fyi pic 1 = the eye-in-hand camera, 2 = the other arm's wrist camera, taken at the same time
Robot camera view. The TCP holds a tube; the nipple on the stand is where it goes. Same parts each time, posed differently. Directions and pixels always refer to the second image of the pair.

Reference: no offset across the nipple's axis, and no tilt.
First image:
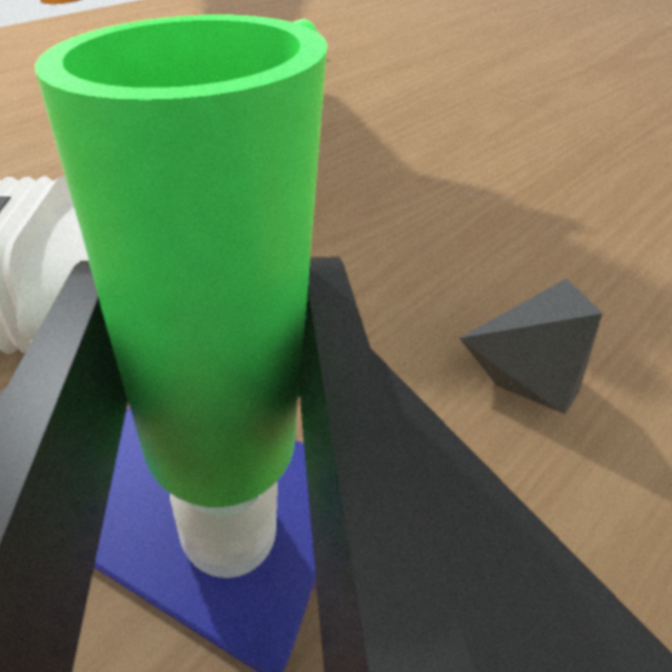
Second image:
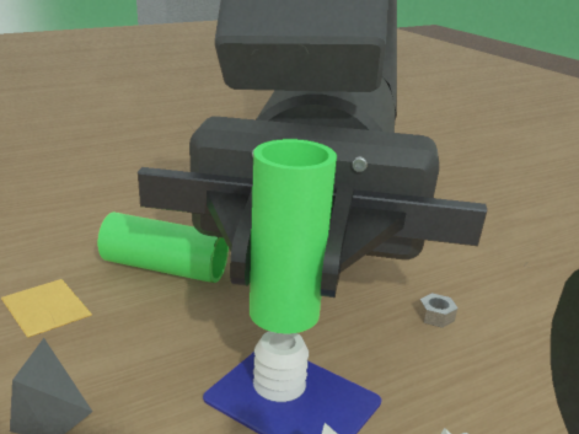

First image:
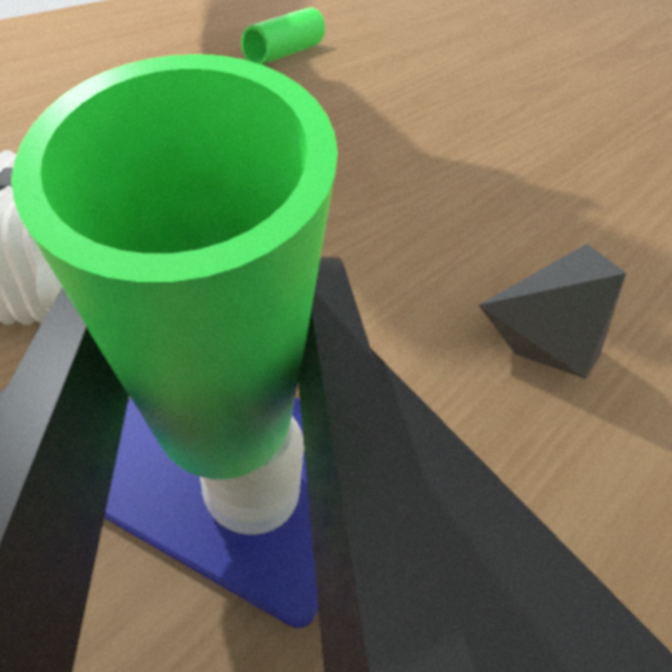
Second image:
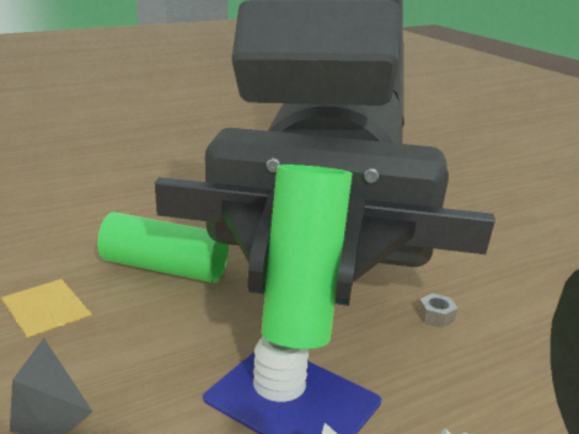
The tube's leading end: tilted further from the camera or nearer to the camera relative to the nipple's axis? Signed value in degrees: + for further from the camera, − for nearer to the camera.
-16.4
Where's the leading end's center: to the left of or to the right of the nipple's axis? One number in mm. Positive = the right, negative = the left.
4.1

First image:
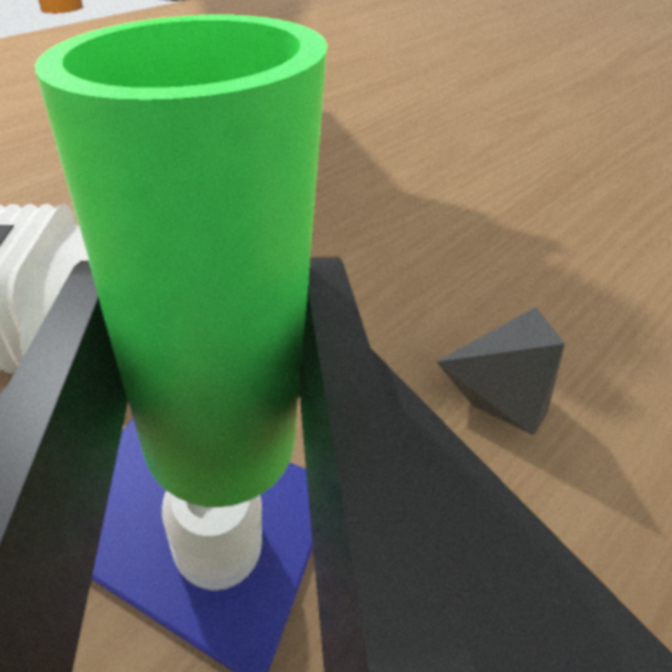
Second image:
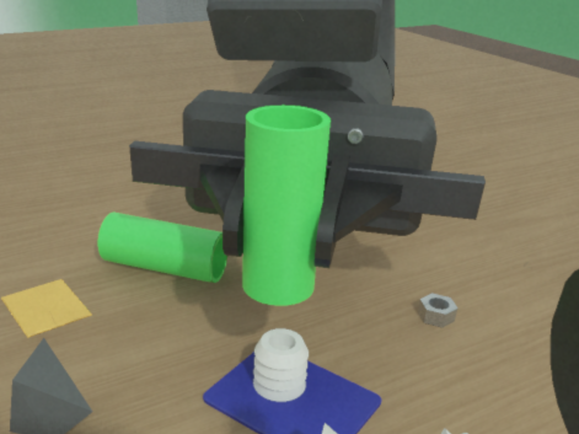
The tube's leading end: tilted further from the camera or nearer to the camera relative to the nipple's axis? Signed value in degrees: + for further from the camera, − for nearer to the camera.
0.0
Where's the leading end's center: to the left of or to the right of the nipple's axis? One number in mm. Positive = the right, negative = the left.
-2.4

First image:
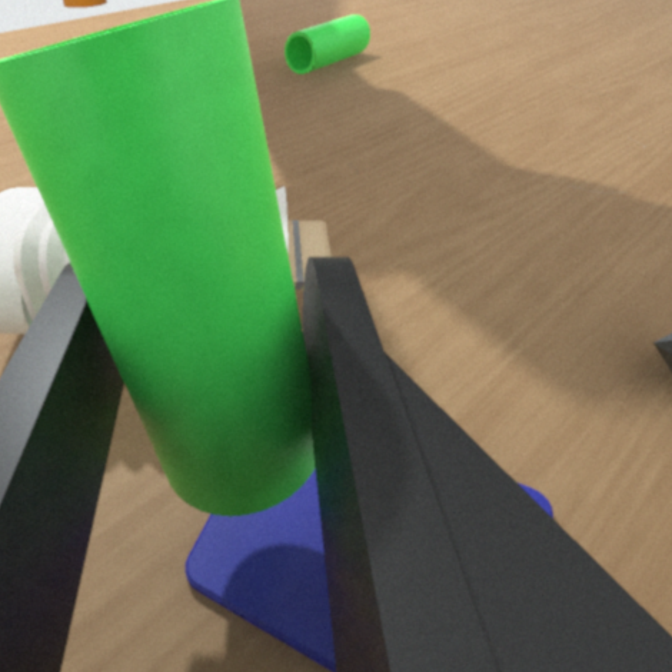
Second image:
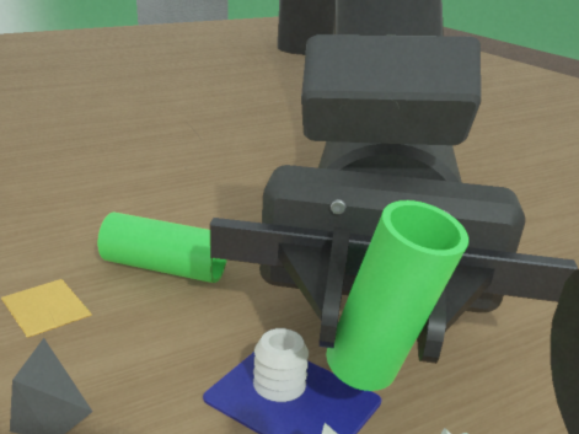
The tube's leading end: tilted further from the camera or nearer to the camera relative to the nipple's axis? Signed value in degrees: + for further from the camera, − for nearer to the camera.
7.6
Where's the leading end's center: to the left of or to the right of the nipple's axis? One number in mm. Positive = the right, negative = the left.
25.1
